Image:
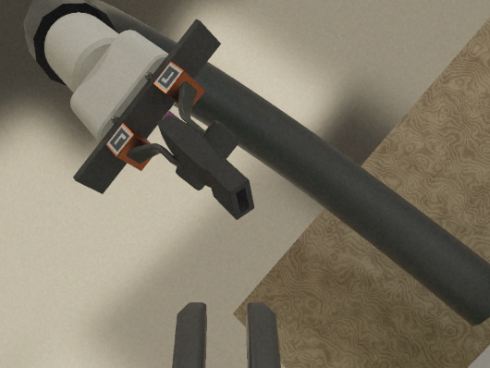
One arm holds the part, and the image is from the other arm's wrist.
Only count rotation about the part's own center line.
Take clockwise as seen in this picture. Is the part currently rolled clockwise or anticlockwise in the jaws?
clockwise
